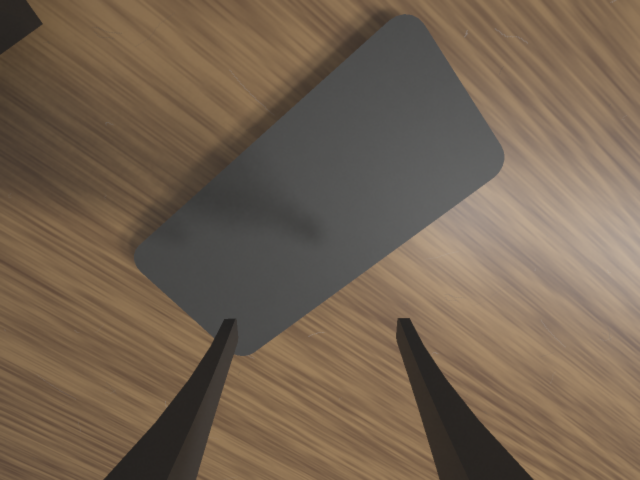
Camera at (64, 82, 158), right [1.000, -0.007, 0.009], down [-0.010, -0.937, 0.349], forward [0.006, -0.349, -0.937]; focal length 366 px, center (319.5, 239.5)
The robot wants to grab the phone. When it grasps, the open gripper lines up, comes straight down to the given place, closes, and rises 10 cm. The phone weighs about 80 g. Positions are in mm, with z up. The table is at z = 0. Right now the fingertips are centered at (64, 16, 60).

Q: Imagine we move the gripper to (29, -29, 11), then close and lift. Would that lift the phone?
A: No.

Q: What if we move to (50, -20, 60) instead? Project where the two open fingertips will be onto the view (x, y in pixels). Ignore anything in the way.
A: (206, 417) and (349, 416)

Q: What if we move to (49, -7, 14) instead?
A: (228, 314) and (339, 313)
